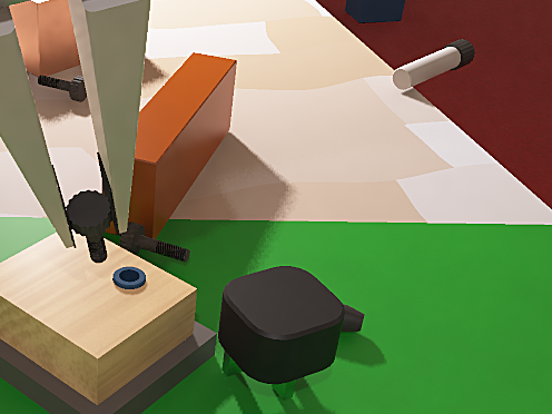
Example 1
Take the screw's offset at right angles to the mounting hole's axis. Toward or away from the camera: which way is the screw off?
Toward the camera
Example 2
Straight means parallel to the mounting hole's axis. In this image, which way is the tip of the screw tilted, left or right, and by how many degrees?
Right, 6 degrees
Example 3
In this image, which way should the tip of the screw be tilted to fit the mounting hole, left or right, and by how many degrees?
Left, 6 degrees
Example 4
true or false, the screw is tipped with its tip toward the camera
false
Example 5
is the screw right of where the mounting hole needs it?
no
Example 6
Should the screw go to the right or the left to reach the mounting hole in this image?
The right
